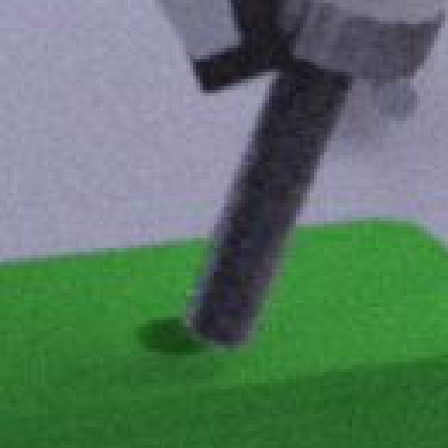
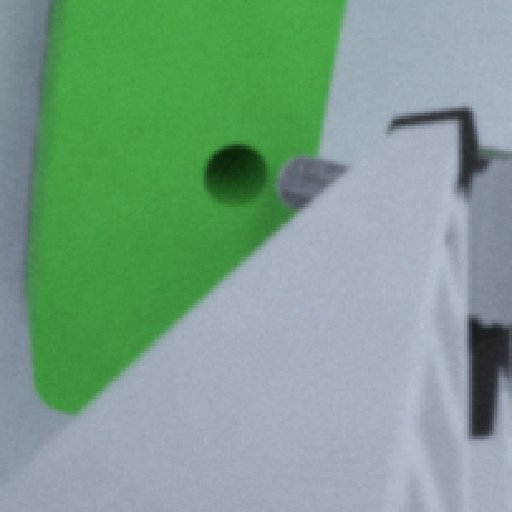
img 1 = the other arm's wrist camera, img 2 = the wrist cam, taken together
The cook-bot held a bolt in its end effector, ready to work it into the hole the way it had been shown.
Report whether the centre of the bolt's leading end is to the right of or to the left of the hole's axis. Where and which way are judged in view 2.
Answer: right
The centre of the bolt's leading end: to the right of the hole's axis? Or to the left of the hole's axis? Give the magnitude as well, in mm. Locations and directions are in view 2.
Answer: right, 8.2 mm
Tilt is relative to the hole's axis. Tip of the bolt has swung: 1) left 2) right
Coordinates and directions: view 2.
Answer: 1
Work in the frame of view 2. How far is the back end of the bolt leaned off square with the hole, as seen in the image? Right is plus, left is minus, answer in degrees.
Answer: 17.8°
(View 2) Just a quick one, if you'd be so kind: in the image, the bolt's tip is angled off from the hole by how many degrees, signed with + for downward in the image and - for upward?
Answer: +6.9°
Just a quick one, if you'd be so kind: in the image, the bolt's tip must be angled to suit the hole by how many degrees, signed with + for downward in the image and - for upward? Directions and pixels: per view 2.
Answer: -6.9°
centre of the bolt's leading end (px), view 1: (214, 327)
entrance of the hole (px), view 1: (175, 336)
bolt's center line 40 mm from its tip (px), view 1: (338, 13)
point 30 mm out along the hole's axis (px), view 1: (181, 83)
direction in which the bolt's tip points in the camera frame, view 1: [-0.25, 0.86, 0.45]
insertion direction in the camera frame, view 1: [0.01, 0.96, 0.27]
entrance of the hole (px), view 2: (235, 175)
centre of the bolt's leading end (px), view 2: (300, 182)
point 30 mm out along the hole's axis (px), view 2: (284, 257)
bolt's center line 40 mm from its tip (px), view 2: (485, 233)
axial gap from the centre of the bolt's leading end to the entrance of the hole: 4.6 mm
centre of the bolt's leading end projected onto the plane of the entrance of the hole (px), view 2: (292, 171)
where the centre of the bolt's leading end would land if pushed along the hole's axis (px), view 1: (213, 365)
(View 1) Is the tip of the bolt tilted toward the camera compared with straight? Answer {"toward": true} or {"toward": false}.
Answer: {"toward": false}
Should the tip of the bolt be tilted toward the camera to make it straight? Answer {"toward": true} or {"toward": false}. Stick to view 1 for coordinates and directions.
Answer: {"toward": true}
